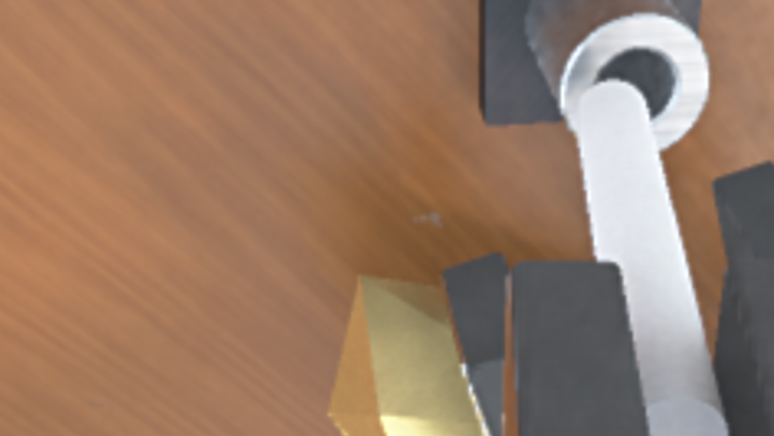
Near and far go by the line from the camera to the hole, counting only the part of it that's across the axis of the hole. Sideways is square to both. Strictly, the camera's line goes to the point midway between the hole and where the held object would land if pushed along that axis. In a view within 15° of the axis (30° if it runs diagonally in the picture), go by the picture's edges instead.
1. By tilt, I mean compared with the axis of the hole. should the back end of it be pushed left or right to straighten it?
right
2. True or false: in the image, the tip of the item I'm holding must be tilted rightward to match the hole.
False
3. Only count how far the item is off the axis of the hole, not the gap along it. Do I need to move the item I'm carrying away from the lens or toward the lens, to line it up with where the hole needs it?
I need to move it away from the lens.
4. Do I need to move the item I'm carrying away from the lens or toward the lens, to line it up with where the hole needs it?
I need to move it away from the lens.
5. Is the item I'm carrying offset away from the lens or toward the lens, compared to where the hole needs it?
It's offset toward the lens.
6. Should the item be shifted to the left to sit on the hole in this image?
No
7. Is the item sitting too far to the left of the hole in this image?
Yes
